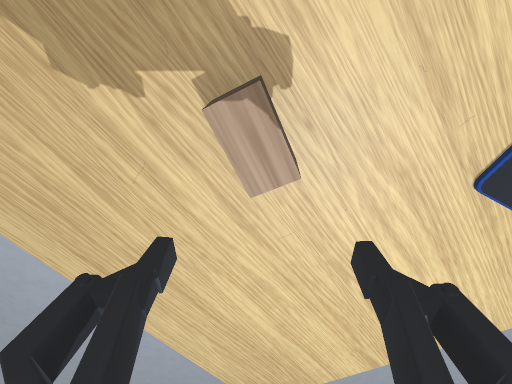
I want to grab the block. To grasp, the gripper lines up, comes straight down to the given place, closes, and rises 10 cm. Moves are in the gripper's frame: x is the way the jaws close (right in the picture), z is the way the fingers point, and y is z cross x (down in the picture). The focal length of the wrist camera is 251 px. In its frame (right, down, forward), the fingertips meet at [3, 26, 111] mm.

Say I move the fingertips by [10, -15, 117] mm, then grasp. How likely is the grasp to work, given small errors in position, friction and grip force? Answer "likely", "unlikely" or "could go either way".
unlikely

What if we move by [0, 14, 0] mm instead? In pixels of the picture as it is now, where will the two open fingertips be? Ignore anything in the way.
[180, 270] and [347, 274]

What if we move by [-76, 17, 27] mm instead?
[64, 235] and [197, 238]

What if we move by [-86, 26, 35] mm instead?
[63, 238] and [186, 241]
